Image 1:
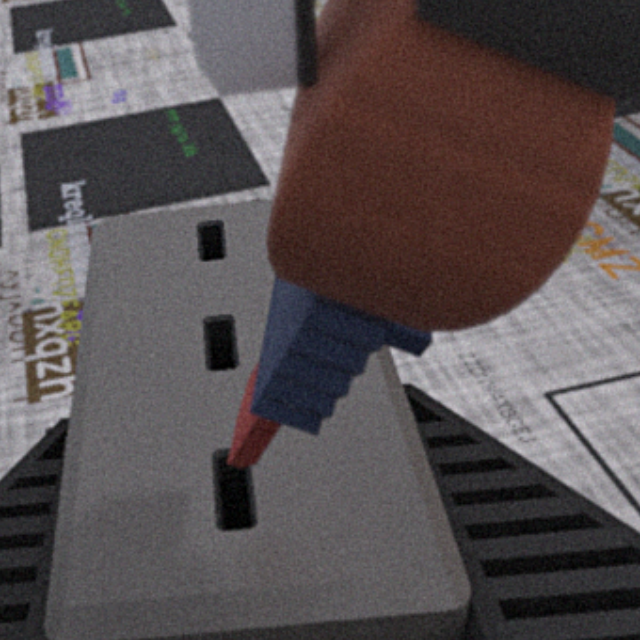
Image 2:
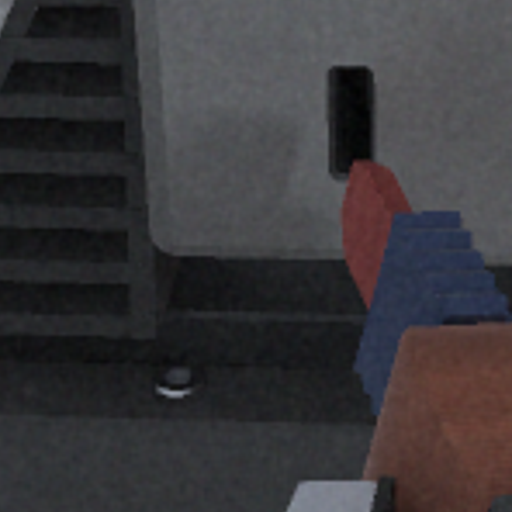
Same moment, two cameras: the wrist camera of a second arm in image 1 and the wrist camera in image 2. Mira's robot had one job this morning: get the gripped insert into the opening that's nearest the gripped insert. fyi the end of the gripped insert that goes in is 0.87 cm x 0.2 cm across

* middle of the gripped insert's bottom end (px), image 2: [353, 186]
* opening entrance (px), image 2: [351, 124]

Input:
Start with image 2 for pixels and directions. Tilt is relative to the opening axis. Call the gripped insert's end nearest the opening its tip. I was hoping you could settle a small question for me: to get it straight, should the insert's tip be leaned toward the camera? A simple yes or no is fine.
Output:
No

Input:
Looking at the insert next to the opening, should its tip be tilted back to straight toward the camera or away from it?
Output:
Its tip should be tilted back away from the camera.
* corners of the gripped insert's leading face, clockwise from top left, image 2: [353, 160], [367, 160], [354, 212], [340, 212]

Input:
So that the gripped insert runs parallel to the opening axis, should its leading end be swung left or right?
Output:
right

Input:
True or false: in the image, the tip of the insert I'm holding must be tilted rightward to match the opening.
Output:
True
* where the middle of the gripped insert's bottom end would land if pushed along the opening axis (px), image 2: [363, 143]

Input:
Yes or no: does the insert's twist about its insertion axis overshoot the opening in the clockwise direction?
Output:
Yes
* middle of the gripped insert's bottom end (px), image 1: [238, 442]
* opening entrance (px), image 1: [233, 487]
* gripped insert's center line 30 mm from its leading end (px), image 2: [482, 447]
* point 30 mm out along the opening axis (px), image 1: [201, 206]

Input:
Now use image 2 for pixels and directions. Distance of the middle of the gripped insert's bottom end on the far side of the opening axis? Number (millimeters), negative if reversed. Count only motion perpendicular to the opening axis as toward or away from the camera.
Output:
1.5

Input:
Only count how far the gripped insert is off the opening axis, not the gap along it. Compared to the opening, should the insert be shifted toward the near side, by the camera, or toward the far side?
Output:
Toward the near side, 1.5 mm.
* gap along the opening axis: 7.7 mm
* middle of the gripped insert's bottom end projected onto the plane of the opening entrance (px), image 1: [244, 499]
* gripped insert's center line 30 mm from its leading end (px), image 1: [401, 172]
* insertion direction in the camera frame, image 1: [0.10, 0.74, 0.67]
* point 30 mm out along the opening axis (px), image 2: [308, 312]
